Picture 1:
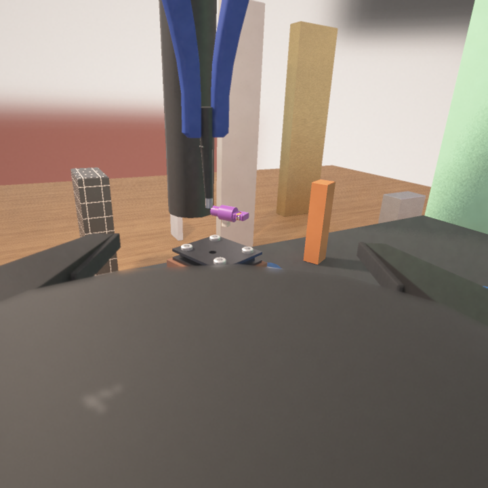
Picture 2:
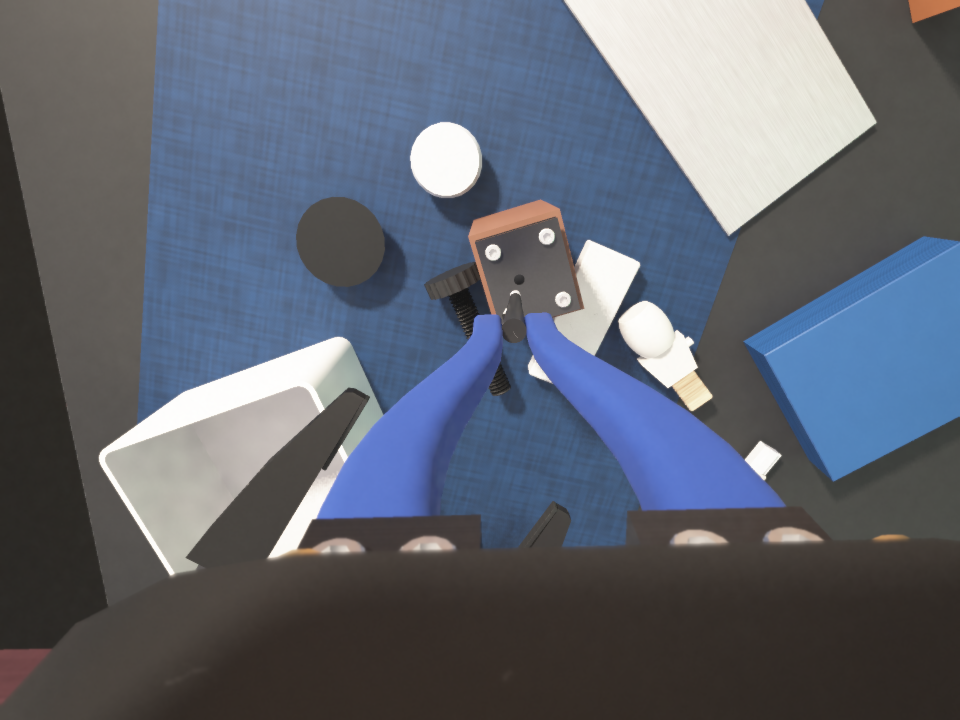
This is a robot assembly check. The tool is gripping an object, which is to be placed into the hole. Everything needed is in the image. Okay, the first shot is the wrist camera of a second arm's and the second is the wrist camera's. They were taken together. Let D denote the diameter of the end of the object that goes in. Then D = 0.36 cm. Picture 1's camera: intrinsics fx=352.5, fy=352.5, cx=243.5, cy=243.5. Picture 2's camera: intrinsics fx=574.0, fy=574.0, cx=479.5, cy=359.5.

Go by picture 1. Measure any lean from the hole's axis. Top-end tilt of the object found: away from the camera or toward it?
The top end is tilted 2° toward the camera.

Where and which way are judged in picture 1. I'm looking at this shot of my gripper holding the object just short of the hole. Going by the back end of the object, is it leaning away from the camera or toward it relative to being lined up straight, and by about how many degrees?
Toward the camera, 2°

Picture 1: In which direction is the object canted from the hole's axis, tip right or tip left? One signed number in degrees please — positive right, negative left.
3

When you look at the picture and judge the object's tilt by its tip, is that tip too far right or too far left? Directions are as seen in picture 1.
The tip is too far right.

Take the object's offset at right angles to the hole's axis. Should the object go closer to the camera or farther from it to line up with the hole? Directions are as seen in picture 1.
Farther

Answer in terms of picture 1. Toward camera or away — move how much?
2 mm away from the camera.
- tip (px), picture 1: (209, 207)
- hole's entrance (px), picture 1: (212, 252)
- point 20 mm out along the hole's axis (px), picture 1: (213, 215)
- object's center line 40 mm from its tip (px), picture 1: (205, 120)
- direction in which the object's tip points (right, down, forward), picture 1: [0.00, 0.92, 0.39]
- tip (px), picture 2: (515, 295)
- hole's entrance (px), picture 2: (519, 279)
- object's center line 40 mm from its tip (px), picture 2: (514, 325)
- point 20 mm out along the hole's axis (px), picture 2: (522, 290)
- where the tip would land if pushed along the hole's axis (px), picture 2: (512, 282)
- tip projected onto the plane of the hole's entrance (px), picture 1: (209, 253)

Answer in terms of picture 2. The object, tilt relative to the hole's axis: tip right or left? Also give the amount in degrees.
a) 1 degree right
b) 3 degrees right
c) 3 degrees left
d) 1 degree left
b

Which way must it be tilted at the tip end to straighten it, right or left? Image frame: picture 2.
left
